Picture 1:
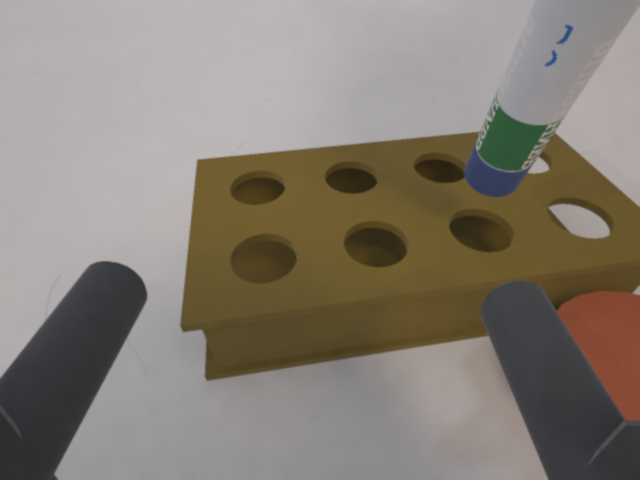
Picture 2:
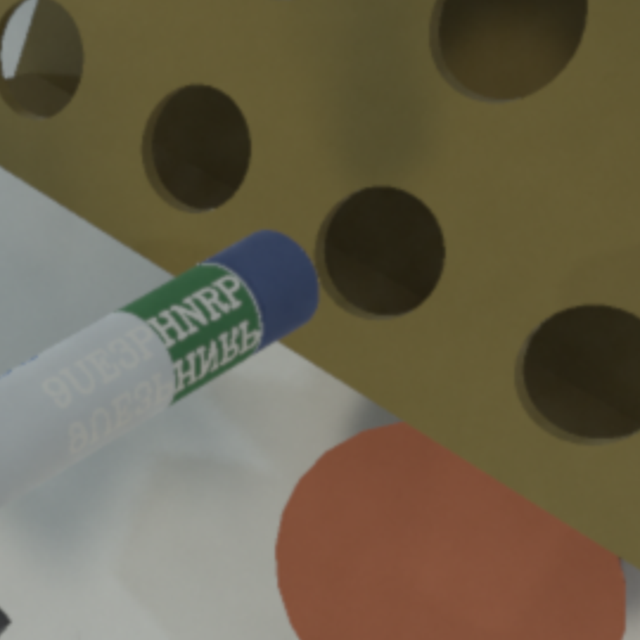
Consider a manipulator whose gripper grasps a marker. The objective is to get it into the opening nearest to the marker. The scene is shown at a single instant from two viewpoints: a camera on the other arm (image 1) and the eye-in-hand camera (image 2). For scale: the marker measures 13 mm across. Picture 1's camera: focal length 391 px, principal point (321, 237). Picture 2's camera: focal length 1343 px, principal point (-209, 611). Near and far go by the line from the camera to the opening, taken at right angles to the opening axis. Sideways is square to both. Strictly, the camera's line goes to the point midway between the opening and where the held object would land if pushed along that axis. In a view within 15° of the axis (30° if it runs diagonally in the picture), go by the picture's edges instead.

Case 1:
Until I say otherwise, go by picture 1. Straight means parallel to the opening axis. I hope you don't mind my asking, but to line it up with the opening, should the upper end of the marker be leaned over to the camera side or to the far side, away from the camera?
Far side
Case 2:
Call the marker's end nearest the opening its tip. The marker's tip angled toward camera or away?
away
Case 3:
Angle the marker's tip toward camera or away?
toward
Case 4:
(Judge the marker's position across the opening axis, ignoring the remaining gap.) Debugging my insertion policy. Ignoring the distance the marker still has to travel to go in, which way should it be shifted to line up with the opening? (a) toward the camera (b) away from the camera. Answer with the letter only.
b
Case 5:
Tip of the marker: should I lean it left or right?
Right.
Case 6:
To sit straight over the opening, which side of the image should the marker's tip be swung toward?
Right
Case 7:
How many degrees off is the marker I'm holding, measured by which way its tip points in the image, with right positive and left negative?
-5°
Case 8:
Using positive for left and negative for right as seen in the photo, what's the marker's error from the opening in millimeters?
+2.3 mm
